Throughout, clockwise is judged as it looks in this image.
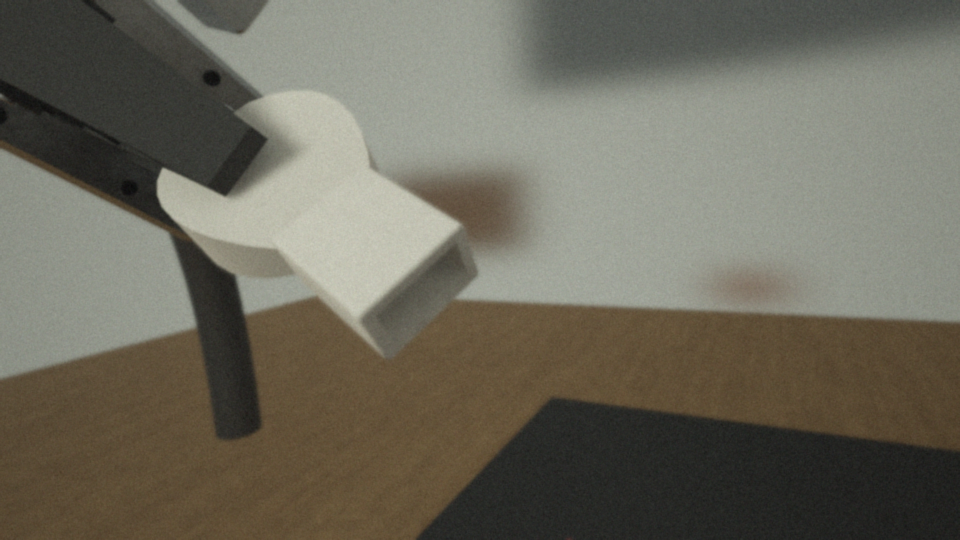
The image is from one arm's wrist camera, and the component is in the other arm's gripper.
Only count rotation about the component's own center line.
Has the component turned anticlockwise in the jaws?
No
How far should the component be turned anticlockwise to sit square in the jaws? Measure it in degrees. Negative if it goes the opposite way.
18
